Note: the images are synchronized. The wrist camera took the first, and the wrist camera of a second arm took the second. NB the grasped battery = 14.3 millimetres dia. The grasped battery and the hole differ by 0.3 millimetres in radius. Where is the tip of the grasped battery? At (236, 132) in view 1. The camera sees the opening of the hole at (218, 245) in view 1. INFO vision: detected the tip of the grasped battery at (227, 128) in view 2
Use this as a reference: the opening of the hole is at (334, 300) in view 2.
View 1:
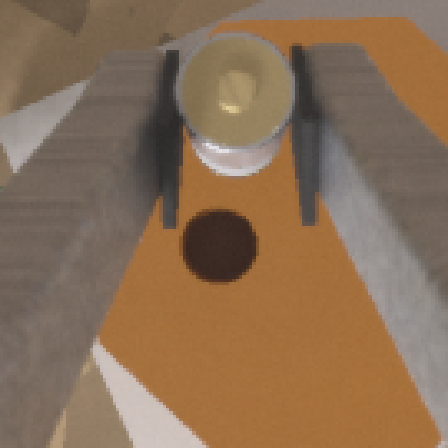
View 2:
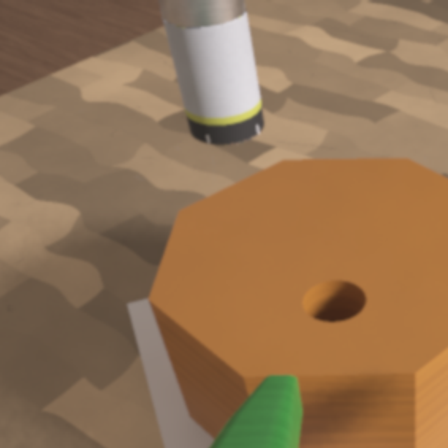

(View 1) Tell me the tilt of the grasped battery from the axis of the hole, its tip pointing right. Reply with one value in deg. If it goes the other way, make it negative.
0
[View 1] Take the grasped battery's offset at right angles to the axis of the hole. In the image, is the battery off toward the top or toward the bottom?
Top
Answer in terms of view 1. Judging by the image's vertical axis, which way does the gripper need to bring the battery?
Down
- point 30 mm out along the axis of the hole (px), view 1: (214, 245)
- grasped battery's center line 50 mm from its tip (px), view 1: (235, 91)
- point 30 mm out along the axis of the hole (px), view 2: (322, 188)
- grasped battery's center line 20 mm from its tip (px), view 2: (206, 21)
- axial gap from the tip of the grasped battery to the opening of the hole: 41.0 mm
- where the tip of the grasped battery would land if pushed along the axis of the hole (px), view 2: (260, 290)
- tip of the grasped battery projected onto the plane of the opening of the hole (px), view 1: (238, 153)
